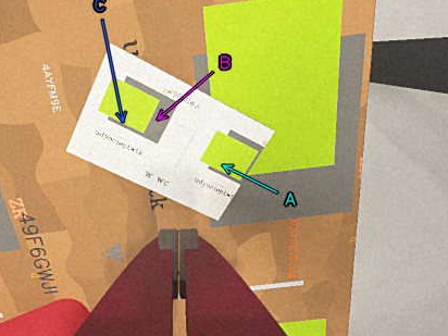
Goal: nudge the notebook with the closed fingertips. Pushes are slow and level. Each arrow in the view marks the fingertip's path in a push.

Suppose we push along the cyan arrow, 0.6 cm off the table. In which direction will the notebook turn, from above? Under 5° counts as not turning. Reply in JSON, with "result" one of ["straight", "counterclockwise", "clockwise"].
{"result": "straight"}
